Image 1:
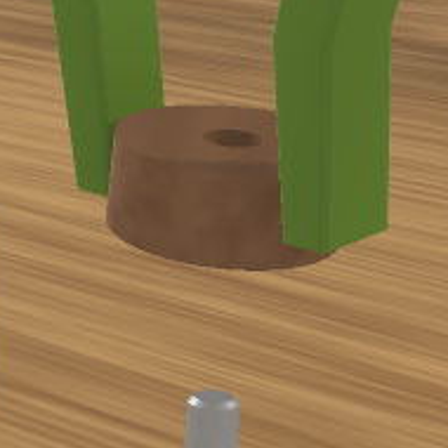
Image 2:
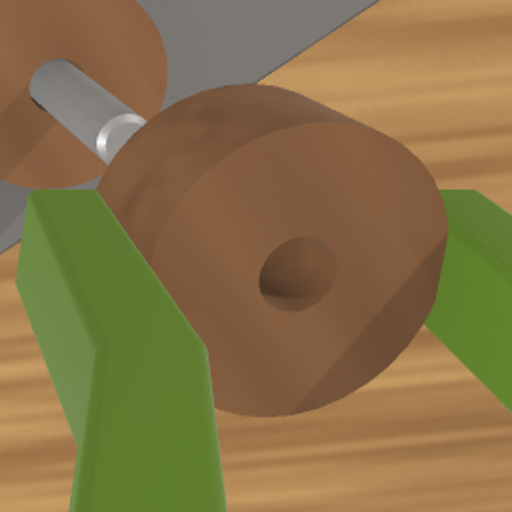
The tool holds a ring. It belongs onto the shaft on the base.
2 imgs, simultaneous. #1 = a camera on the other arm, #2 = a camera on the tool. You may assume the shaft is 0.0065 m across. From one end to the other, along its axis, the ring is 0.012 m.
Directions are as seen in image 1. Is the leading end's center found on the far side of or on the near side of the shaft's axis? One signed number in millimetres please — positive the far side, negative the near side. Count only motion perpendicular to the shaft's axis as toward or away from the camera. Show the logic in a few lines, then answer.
Image 1: leading end at (221, 230), shaft at (213, 396)
Image 2: leading end at (222, 223), shaft at (127, 143)
Let g be the gap along the axis, d the offset away from image 1's camera, and s the offset to the right in image 1
s ≈ 0.0 mm
In image 1 it looks 21.3 mm out along the axis: 0.94 g + 0.34 d = 21.3
In image 2 it looks 11.7 mm out along the axis: 0.48 g - 0.87 d + 0.11 s = 11.7
Solving: g = 22.9 mm, d = -0.8 mm
Final answer: -0.8
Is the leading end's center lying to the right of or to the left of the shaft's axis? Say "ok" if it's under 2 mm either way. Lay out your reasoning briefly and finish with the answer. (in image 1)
Leading end at (221, 230), shaft at (213, 396)
Gap along the axis ≈ 22.9 mm
Pushed straight on, it lands at (213, 398)
Its miss has a component of 0.3 px left
Scale that way ≈ 8.07 px/mm
Offset = 0.3 / 8.07 = 0.0 mm
Final answer: ok
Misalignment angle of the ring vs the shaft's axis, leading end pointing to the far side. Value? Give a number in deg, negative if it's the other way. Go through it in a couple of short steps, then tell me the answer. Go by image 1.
If it were straight, the ring would be seen about 74° from end-on
It's seen about 70° from end-on
Its back end leans 74 - 70 = 4° to the near side, so its leading end points to the far side
Final answer: +4
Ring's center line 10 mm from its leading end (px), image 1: (230, 156)
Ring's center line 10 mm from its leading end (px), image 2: (282, 263)
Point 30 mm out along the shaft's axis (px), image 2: (252, 245)
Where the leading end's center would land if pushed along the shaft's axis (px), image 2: (132, 148)
